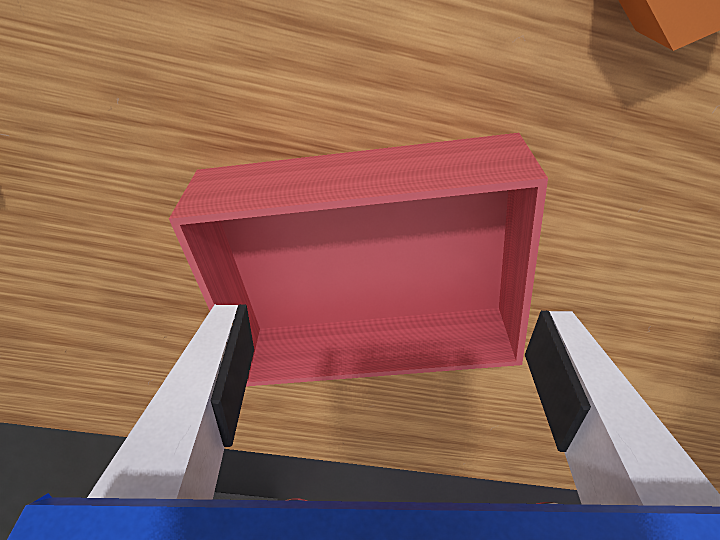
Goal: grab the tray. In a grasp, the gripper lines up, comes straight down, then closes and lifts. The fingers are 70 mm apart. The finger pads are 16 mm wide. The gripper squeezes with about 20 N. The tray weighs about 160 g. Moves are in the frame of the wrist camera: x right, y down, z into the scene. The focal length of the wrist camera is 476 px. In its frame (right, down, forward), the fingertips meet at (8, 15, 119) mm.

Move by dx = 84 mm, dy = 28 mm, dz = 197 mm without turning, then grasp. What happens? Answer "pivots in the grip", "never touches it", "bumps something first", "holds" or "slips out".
bumps something first

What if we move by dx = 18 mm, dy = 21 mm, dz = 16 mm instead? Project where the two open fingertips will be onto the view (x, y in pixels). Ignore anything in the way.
(327, 395) and (573, 399)

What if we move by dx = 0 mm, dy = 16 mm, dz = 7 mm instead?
(256, 387) and (522, 391)
